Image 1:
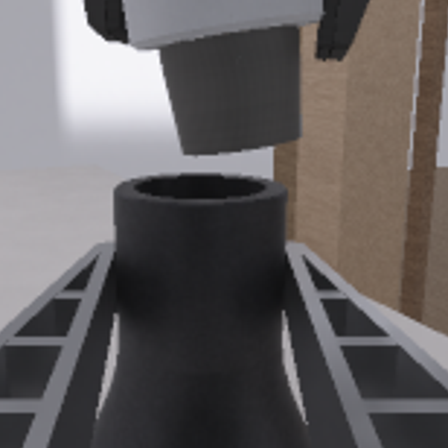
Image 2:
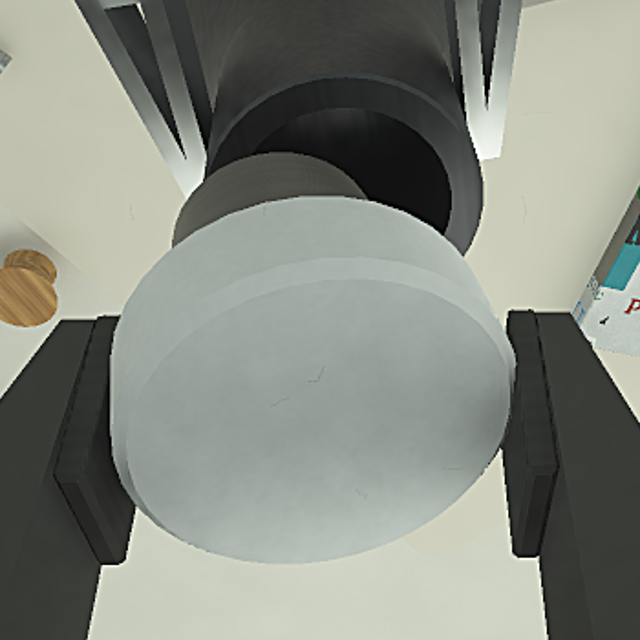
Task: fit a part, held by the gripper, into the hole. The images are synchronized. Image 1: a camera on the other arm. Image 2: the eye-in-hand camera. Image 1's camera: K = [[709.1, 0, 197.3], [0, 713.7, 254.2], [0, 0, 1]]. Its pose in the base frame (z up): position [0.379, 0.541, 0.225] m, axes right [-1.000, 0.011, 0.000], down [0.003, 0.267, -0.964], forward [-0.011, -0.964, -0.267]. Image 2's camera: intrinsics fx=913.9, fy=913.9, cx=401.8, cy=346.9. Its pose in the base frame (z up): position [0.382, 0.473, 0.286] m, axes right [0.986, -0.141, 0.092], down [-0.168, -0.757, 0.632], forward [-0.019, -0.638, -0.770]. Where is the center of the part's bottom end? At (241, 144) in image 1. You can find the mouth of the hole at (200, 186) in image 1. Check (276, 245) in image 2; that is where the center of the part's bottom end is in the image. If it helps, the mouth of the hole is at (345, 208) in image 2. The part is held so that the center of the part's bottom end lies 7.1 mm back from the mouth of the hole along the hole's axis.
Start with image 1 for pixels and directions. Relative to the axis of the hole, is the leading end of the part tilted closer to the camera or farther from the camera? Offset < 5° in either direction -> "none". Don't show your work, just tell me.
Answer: none
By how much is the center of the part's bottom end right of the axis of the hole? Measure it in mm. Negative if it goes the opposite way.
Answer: 6.8
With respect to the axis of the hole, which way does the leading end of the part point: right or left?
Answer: Right
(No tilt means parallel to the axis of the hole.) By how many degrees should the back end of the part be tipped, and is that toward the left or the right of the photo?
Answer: 8.7°, toward the right.
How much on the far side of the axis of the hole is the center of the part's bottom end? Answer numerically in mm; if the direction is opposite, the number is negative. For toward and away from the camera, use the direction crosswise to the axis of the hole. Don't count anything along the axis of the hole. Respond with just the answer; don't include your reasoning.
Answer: -1.2
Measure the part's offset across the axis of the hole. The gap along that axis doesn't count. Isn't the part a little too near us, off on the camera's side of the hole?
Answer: Yes
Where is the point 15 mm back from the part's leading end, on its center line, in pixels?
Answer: (229, 48)
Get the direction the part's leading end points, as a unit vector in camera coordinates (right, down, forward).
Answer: [0.15, 0.96, 0.24]
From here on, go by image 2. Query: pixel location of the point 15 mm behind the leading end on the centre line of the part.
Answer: (301, 340)
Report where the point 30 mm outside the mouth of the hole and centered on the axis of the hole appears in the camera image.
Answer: (362, 407)
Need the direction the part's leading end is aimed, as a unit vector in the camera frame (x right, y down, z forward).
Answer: [-0.24, -0.62, 0.75]
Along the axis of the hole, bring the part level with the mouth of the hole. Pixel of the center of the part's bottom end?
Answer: (277, 207)
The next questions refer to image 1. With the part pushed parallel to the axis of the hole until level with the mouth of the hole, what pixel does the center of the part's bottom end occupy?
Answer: (241, 187)
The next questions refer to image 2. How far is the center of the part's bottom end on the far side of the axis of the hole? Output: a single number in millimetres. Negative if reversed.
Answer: -0.3
